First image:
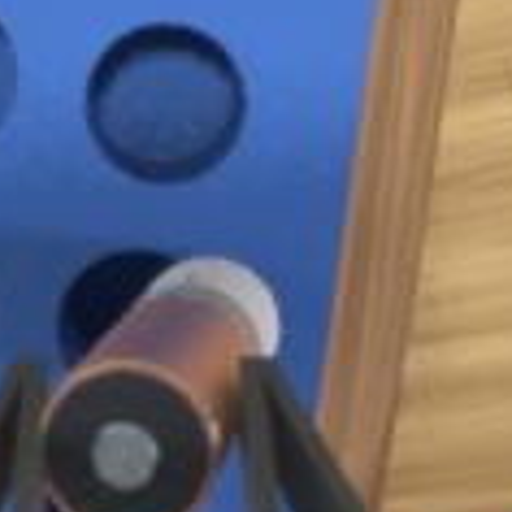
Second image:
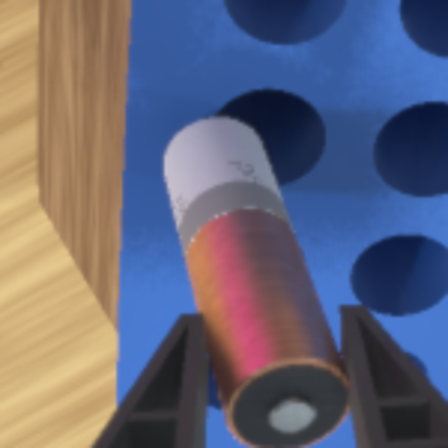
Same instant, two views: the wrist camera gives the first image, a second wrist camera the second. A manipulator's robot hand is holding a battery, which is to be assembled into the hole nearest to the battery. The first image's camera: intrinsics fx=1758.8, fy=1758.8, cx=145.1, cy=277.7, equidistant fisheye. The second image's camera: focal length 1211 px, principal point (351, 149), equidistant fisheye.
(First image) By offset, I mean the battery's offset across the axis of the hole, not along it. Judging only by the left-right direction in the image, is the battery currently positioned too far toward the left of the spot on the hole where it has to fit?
No
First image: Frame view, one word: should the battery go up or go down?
down
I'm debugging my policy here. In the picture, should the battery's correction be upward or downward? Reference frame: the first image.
Downward
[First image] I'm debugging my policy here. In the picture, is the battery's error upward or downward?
Upward
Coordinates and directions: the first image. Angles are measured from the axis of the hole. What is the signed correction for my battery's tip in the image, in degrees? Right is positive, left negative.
-10°
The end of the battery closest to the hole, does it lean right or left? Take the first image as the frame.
It leans right.
